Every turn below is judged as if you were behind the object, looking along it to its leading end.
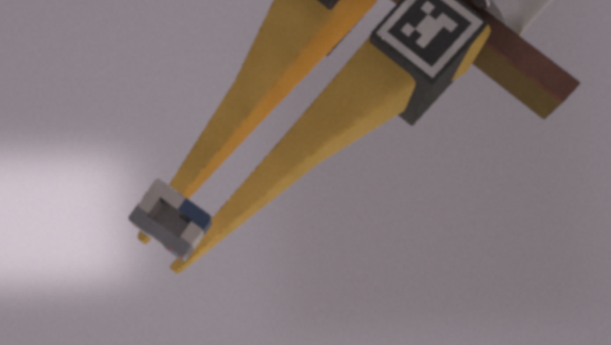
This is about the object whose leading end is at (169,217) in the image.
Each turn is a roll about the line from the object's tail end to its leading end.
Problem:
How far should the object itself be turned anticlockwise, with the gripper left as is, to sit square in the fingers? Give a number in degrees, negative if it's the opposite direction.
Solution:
7.0

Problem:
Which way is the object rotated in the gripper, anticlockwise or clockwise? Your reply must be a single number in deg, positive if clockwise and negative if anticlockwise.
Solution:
7.0
